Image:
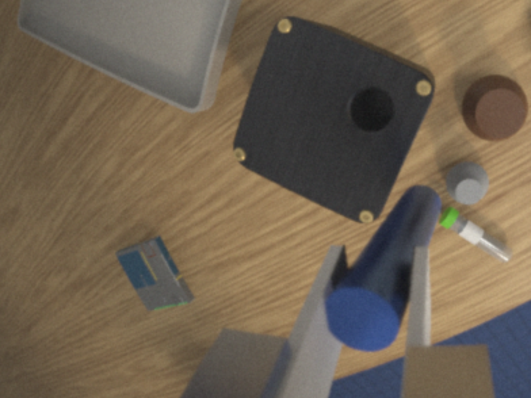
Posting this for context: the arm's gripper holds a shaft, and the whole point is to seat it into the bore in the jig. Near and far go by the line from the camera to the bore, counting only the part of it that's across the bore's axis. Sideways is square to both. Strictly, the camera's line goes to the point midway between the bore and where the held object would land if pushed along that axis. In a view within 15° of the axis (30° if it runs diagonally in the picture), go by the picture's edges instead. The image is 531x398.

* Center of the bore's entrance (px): (370, 110)
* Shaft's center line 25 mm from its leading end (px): (410, 224)
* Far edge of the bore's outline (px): (362, 130)
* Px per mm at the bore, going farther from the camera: 2.4
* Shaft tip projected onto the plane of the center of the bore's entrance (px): (420, 203)
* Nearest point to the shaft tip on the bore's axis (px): (370, 111)
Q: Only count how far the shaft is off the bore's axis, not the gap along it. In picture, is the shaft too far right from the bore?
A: Yes
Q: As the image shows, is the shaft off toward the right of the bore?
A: Yes
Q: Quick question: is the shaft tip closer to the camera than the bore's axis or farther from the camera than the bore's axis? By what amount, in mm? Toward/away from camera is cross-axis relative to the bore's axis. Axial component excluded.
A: 28 mm farther
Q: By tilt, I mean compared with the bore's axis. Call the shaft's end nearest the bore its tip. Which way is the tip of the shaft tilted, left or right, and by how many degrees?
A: Right, 7 degrees
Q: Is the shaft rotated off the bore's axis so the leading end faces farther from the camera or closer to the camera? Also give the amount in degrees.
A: 1° farther
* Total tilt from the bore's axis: 7°
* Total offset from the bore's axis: 45 mm
